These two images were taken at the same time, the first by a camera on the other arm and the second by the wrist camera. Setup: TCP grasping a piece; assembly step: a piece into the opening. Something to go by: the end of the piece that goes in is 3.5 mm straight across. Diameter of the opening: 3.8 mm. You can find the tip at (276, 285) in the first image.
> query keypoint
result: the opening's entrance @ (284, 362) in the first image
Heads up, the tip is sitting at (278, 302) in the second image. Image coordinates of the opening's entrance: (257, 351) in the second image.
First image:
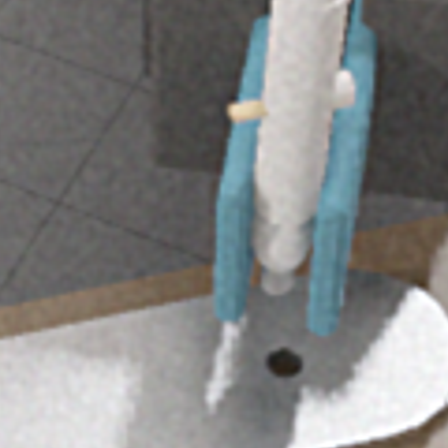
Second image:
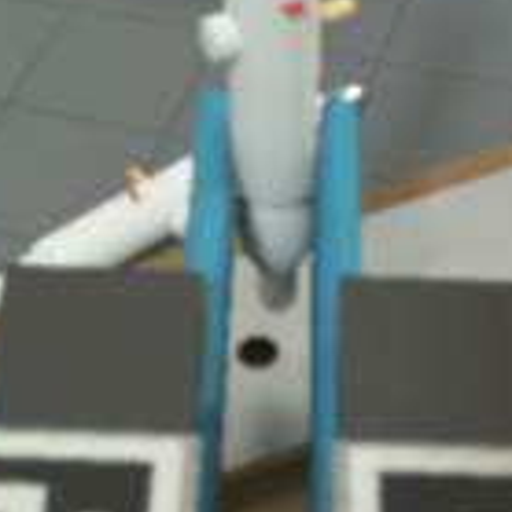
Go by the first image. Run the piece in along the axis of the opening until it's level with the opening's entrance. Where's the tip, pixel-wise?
(270, 341)

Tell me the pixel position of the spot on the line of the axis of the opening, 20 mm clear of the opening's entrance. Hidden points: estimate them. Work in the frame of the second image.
(253, 193)

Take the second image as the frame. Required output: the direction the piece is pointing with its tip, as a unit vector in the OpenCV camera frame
[0.04, 0.76, 0.65]

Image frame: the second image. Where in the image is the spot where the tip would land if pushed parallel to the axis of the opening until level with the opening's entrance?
(278, 374)

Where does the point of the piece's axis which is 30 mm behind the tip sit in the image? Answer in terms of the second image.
(271, 17)

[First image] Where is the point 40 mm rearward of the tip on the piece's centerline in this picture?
(308, 21)

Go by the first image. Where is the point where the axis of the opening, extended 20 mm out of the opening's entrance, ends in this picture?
(299, 243)

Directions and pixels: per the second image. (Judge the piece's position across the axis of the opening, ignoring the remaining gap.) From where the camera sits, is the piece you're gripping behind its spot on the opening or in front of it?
In front

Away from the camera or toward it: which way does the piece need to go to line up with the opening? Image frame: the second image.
away

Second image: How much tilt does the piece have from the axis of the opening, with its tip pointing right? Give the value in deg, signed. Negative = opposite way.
0

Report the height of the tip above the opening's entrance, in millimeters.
9.5 mm

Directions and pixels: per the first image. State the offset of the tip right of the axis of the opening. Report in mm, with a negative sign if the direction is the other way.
-1.8

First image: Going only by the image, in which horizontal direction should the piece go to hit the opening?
Rightward

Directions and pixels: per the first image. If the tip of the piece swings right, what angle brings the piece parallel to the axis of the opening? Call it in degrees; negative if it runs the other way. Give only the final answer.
0
